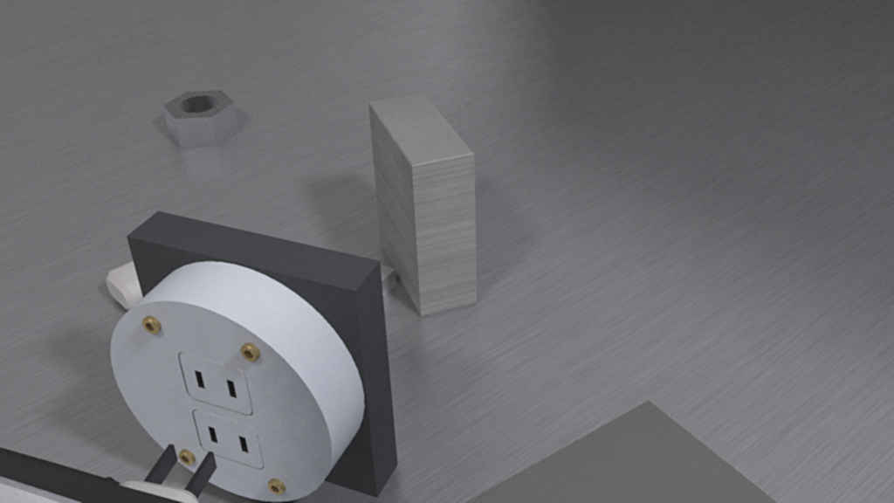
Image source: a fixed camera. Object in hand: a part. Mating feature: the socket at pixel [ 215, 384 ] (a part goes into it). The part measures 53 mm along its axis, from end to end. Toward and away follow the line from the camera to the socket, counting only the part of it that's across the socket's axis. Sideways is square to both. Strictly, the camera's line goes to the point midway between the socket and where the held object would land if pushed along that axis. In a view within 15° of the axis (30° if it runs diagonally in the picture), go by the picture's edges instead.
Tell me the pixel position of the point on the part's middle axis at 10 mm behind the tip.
(177, 479)
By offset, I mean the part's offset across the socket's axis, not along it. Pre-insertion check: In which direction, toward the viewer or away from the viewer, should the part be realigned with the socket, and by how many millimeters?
Away from the viewer, 18.4 mm
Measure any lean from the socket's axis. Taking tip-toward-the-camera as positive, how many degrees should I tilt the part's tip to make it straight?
5 degrees
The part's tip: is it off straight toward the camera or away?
Away, by 5°.
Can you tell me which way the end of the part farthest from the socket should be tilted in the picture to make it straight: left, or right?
Left
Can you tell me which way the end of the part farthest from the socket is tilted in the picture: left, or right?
Right
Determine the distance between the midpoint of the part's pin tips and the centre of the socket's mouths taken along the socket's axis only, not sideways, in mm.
35.6
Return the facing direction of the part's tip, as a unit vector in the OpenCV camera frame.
[0.26, -0.55, 0.80]
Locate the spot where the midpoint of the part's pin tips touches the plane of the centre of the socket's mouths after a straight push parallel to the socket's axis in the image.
(259, 377)
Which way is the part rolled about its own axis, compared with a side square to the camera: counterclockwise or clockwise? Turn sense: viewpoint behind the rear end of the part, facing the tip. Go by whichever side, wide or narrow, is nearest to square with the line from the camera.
Counterclockwise
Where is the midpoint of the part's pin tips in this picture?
(193, 454)
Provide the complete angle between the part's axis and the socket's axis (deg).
8
